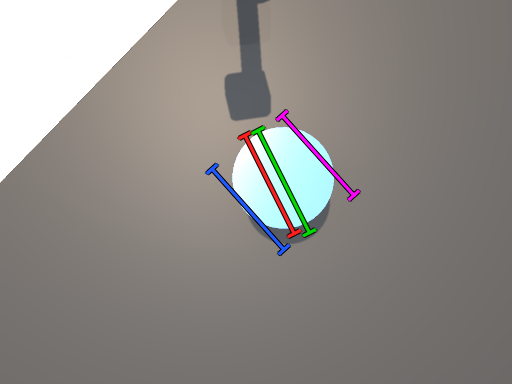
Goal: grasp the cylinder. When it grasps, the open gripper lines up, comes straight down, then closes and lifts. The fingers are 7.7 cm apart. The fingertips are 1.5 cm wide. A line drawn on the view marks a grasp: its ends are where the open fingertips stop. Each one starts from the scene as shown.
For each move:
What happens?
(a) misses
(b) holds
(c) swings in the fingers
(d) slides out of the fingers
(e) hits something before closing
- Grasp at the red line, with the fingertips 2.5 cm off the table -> b
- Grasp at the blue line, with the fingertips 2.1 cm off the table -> d
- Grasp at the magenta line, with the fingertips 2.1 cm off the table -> d
